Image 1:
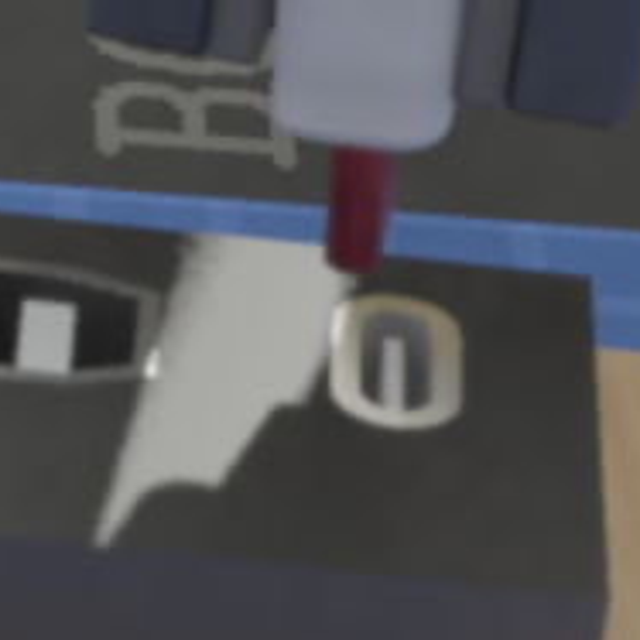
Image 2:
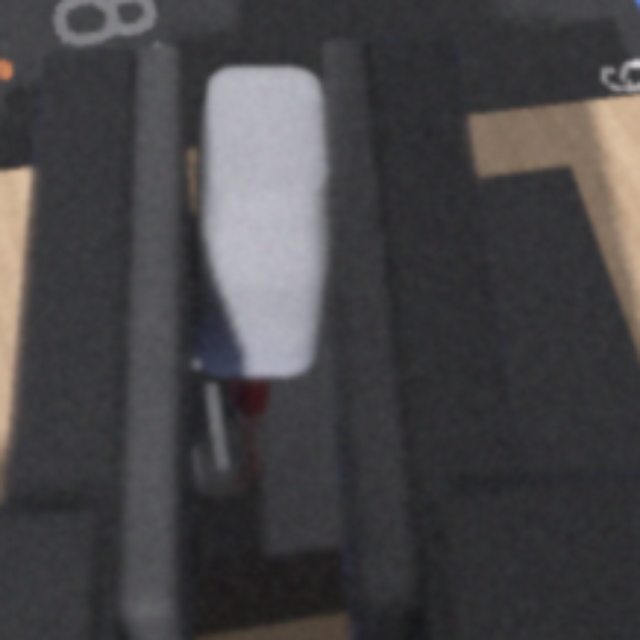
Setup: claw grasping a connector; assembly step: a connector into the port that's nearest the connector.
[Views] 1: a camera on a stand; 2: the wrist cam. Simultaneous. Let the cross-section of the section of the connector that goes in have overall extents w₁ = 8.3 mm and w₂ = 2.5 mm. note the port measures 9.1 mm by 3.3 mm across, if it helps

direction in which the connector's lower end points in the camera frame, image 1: [-0.08, 0.82, 0.57]
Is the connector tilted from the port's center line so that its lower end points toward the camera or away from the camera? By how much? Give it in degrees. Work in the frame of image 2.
1° toward
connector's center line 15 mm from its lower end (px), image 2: (259, 228)
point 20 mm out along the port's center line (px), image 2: (207, 254)
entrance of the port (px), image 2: (216, 420)
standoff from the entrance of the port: 6.3 mm
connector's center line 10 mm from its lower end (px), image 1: (374, 25)
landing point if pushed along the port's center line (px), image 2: (250, 411)
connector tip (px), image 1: (359, 232)
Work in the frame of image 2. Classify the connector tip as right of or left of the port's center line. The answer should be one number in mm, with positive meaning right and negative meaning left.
2.4
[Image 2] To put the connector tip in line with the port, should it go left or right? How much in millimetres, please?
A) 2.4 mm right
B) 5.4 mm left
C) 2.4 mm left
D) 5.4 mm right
C
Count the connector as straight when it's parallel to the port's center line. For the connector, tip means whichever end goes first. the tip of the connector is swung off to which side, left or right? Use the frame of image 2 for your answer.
left
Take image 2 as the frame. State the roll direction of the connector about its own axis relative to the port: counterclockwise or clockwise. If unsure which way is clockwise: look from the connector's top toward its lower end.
clockwise
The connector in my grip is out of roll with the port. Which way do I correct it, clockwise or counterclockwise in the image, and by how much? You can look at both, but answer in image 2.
Counterclockwise, by 6°.
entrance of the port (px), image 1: (396, 361)
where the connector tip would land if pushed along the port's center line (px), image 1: (342, 358)
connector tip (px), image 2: (249, 364)
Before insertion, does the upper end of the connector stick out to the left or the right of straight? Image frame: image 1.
left
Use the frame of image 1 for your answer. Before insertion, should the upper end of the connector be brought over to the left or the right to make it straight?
right
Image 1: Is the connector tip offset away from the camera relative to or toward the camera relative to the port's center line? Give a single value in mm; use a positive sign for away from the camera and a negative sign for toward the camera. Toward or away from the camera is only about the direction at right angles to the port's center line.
-0.4
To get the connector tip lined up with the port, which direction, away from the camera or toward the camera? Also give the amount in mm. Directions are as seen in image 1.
0.4 mm away
